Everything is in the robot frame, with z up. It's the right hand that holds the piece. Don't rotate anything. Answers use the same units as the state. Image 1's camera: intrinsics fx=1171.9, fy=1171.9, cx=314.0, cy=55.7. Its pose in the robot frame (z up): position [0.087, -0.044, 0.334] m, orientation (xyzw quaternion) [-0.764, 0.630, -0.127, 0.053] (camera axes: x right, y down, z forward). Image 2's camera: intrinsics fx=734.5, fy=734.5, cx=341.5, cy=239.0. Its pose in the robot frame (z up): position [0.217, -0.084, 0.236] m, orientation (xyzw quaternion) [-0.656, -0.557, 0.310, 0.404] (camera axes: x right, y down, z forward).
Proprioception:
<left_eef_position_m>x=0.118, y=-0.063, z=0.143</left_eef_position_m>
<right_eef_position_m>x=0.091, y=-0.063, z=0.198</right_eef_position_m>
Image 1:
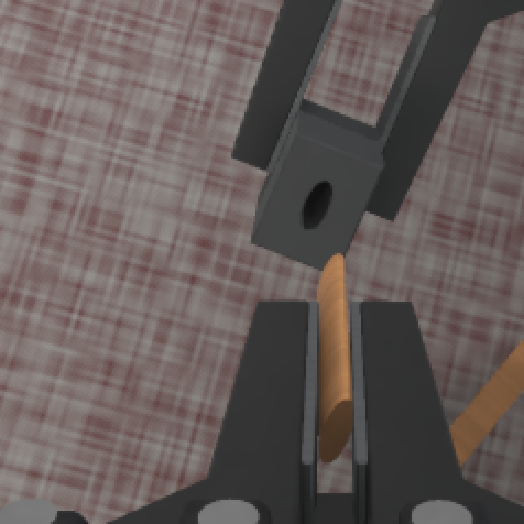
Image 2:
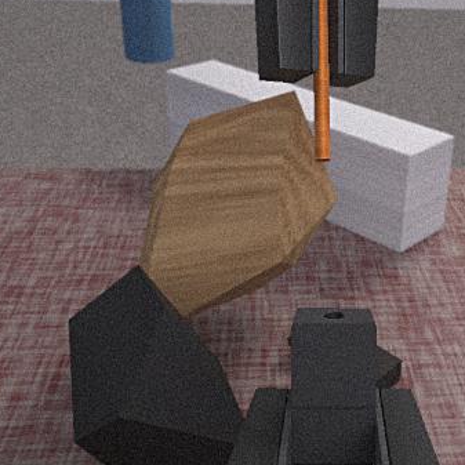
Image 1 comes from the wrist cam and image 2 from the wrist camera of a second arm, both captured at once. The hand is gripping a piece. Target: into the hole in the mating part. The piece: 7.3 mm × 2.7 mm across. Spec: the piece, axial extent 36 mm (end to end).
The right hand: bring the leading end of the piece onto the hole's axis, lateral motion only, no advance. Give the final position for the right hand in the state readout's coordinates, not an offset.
x=0.091, y=-0.061, z=0.198
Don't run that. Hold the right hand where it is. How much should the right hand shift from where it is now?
x=0.000, y=0.000, z=0.000
